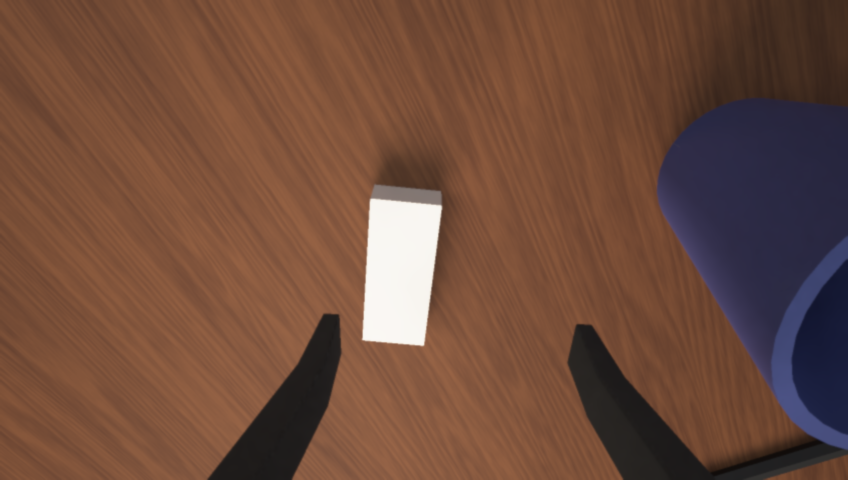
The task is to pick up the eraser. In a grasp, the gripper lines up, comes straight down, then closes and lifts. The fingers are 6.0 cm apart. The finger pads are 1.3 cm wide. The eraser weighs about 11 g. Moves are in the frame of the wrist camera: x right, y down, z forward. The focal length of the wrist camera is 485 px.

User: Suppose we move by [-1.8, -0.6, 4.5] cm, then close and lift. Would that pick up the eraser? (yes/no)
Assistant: yes

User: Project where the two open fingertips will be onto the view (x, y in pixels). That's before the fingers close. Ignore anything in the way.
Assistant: [310, 292] and [480, 299]

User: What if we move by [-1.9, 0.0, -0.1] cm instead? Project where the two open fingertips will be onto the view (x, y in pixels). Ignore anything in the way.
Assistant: [265, 335] and [497, 345]
